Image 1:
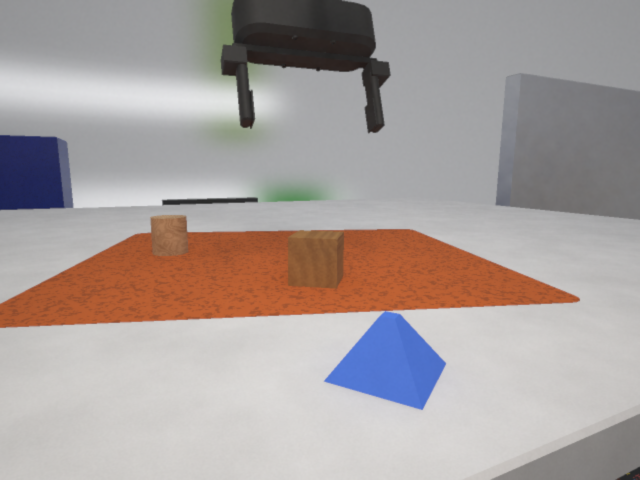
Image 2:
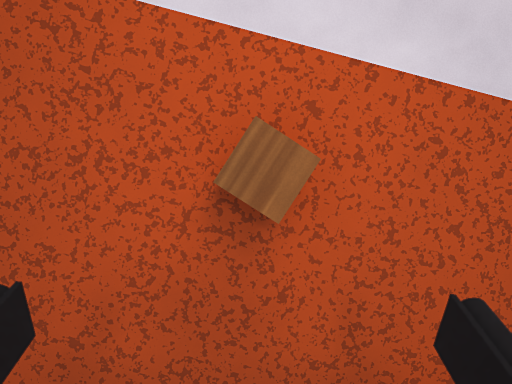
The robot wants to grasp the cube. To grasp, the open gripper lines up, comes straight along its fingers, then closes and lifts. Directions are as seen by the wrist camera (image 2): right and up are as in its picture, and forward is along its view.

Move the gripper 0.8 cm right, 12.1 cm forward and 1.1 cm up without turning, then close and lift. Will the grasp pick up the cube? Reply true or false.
false

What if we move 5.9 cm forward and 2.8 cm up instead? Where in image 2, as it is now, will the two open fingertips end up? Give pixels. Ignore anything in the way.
(115, 198) and (372, 208)

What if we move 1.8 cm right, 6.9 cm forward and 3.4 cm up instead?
(165, 184) and (405, 193)

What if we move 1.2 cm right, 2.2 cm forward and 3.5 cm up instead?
(108, 178) and (444, 191)

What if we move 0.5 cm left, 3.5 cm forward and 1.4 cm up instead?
(75, 238) and (377, 248)
